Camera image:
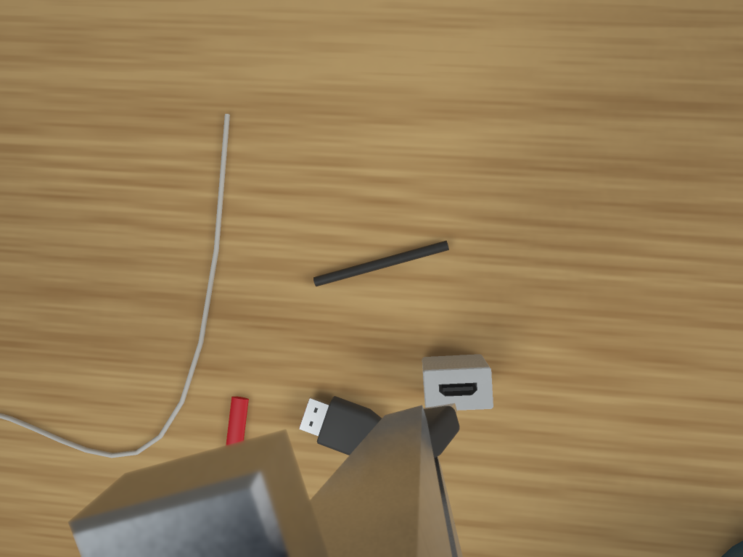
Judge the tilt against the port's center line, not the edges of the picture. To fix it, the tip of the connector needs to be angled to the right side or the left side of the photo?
It needs to be angled to the left side.

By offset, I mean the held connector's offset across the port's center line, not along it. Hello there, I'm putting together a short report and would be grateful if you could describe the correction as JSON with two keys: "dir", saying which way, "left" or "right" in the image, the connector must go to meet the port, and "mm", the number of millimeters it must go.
{"dir": "right", "mm": 9.0}

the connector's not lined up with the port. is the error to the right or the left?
to the left

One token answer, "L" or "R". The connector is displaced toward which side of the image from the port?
L

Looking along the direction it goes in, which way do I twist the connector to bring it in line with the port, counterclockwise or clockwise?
Twist it 13° clockwise.

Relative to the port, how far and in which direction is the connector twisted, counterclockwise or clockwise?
It's twisted 13° counterclockwise.
